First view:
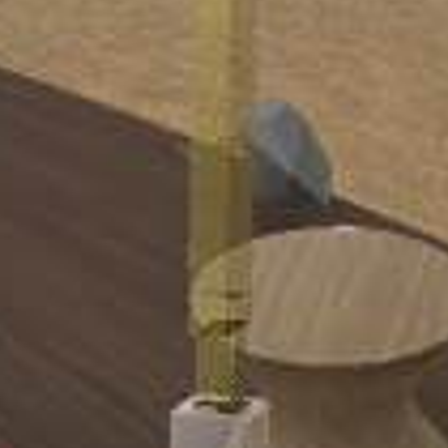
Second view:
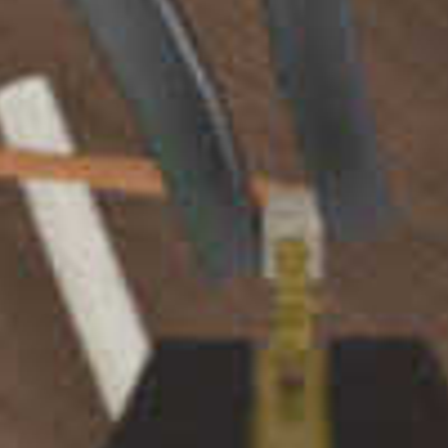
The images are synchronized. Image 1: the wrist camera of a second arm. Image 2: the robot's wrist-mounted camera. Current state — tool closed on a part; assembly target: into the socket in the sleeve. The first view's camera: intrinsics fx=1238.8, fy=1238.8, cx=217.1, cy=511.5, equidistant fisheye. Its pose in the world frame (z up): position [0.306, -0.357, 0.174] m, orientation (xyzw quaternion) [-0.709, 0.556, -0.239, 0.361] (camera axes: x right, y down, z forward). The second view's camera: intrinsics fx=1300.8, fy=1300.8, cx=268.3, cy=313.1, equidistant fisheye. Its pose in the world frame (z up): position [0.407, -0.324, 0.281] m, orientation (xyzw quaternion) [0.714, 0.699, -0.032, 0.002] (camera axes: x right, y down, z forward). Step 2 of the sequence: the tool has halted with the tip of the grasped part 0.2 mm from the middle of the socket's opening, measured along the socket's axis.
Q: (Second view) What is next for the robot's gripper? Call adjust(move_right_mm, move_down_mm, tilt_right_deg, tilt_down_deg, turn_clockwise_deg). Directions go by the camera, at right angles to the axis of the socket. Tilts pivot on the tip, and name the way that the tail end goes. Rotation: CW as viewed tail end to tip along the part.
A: adjust(0.0, -0.1, 0, 0, 0)
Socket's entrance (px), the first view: (219, 405)
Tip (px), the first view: (219, 403)
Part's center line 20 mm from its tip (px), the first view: (223, 175)
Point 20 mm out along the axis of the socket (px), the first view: (221, 177)
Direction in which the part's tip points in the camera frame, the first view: [-0.01, 0.94, 0.33]
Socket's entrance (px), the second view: (292, 254)
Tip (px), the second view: (292, 255)
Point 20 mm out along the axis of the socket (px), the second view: (293, 299)
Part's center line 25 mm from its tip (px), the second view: (292, 314)
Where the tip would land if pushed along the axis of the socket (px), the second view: (292, 255)
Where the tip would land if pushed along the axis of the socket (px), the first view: (219, 404)
